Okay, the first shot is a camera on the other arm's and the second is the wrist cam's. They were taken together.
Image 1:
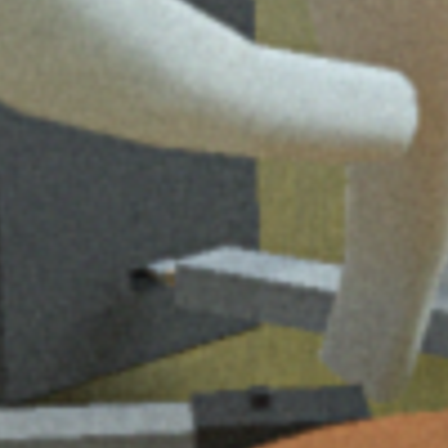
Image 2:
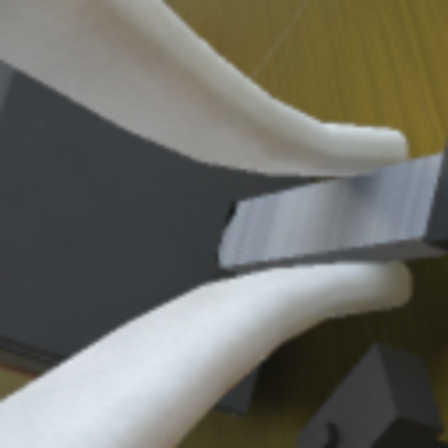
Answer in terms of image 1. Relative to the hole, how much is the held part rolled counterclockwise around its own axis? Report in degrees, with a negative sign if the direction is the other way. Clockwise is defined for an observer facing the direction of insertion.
-1

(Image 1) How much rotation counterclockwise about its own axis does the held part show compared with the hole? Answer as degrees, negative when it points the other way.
-1

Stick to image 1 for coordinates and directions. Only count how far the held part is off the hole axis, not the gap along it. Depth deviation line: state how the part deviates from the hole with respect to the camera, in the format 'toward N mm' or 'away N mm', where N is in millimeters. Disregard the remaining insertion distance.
toward 2.6 mm

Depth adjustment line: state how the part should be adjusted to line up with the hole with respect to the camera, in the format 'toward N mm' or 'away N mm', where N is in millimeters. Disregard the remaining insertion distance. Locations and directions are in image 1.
away 2.6 mm

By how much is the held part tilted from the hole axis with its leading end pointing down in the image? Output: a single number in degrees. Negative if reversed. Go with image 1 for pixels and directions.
1

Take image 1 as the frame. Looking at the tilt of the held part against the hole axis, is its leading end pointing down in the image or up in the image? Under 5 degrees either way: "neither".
neither

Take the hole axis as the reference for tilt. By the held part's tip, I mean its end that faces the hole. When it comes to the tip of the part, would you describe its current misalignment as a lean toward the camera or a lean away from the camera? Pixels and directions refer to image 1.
Toward

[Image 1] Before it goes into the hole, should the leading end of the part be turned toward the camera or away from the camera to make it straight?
away

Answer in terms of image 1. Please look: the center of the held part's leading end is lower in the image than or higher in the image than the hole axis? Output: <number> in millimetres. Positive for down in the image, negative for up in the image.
-1.1

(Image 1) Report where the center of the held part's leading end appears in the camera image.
(156, 268)

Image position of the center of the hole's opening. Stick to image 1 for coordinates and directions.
(155, 277)

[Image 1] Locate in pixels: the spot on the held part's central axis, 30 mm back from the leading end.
(379, 308)

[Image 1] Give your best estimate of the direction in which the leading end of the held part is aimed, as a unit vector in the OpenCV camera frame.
[-0.78, -0.14, 0.61]

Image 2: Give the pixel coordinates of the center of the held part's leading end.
(224, 244)

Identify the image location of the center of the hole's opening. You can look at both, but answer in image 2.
(232, 234)

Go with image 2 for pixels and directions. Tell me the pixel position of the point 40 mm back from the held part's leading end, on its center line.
(390, 214)

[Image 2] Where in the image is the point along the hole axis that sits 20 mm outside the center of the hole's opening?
(303, 229)

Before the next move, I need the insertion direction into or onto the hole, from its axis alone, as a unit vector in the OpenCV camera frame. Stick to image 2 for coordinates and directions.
[-0.50, 0.08, 0.86]

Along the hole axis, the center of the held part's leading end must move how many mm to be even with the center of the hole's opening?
2.3 mm

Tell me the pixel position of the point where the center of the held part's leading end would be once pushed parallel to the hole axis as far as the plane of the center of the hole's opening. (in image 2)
(216, 244)

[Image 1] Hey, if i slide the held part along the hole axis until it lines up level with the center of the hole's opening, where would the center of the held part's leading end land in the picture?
(141, 265)

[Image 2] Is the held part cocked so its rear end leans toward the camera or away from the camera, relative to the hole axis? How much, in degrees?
Away, 1 degree
